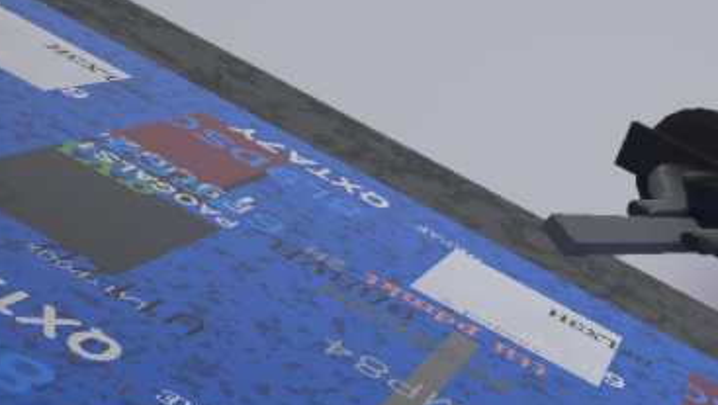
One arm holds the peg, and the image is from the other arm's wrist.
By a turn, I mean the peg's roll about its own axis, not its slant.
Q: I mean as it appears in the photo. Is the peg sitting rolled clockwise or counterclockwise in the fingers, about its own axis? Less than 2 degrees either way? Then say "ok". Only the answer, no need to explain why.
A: clockwise
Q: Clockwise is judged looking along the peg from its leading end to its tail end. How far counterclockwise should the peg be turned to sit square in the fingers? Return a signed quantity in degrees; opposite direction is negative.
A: 19.5
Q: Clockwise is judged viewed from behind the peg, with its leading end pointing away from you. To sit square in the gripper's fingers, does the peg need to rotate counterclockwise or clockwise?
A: clockwise
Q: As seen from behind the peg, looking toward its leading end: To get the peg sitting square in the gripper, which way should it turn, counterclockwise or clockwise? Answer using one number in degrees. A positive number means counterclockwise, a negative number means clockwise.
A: -19.5
